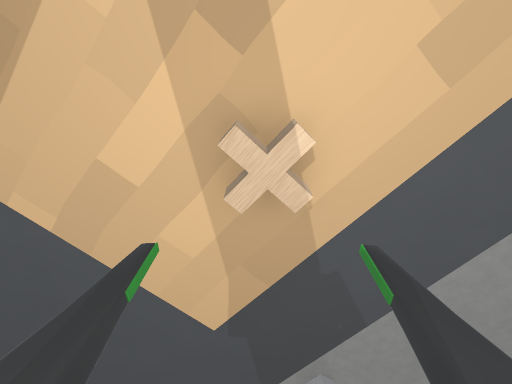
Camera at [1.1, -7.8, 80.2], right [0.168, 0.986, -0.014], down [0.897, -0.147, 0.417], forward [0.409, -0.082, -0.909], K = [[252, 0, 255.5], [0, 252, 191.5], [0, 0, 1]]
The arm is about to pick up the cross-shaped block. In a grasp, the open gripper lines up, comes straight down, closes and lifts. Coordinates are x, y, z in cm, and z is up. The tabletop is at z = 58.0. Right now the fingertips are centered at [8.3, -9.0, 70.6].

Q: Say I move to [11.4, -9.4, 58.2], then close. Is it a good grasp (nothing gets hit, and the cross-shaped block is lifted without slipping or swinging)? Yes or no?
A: No

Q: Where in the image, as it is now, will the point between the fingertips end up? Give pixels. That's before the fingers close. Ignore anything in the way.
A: [260, 195]

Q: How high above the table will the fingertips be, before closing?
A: 0.2 cm

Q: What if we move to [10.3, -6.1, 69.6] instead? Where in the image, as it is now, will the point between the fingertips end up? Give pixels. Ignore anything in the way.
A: [319, 258]

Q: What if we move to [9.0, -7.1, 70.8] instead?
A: [301, 257]

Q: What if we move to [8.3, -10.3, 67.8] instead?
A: [237, 220]

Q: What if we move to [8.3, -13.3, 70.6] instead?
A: [170, 258]
